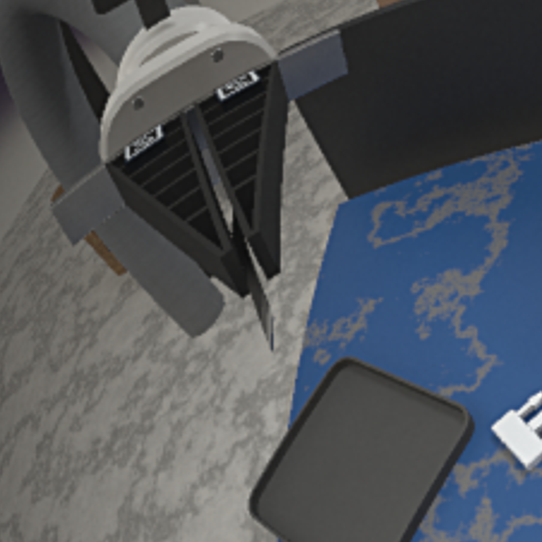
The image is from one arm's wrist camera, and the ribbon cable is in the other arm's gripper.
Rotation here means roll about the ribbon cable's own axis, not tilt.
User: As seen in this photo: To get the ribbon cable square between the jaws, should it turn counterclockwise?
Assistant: yes
